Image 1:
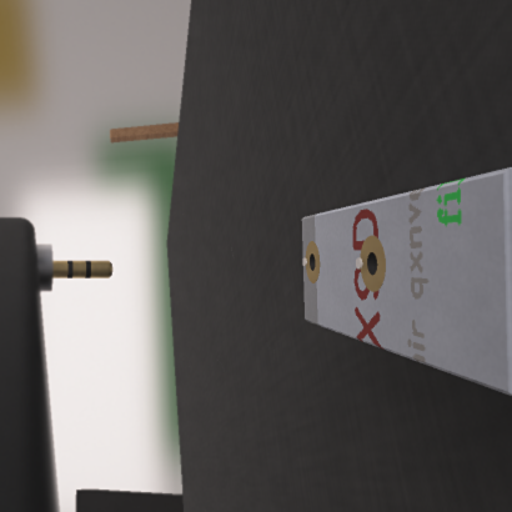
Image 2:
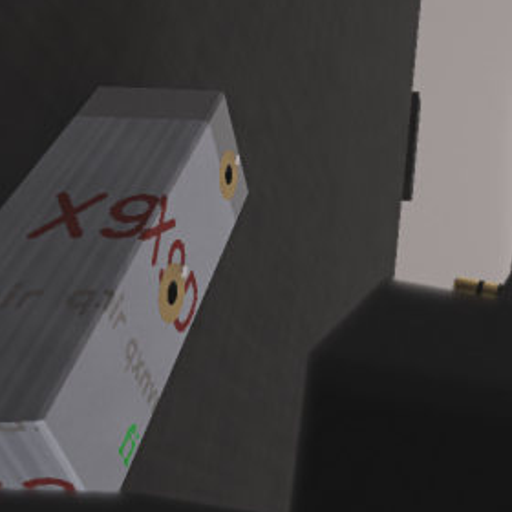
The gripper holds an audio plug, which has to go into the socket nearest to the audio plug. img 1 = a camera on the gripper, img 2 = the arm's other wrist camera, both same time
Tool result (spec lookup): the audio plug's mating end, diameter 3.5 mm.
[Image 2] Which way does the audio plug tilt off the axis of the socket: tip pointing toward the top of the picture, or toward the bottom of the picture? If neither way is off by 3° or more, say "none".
up
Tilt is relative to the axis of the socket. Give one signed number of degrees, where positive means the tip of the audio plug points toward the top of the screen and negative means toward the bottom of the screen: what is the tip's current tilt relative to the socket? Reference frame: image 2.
11
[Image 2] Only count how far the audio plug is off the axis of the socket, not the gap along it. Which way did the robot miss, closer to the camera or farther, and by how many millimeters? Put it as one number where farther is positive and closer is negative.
+1.6 mm
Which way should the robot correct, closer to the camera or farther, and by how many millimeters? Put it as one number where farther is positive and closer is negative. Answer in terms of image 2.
-1.6 mm
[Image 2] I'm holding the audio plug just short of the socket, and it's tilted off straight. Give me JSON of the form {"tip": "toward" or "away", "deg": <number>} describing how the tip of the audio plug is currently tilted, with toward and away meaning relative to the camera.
{"tip": "away", "deg": 7}
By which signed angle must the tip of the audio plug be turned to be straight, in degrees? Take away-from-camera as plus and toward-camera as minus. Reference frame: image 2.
-7°
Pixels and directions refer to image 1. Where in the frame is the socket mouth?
(372,263)
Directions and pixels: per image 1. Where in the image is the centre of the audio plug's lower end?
(111,269)
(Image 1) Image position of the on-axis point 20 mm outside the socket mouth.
(247,268)
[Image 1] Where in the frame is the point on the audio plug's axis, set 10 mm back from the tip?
(60,269)
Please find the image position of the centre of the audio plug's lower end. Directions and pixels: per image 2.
(454,285)
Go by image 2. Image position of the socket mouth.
(172,292)
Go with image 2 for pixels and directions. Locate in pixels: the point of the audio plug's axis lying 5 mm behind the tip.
(482,290)
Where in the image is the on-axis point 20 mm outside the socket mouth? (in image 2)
(304,291)
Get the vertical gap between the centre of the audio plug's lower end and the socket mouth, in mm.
44.3 mm
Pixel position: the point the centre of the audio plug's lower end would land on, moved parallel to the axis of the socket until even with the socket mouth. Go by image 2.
(176,288)
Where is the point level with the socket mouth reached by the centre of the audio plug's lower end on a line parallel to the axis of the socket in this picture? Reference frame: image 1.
(368,259)
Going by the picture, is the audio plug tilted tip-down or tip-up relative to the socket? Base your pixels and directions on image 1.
tip-down
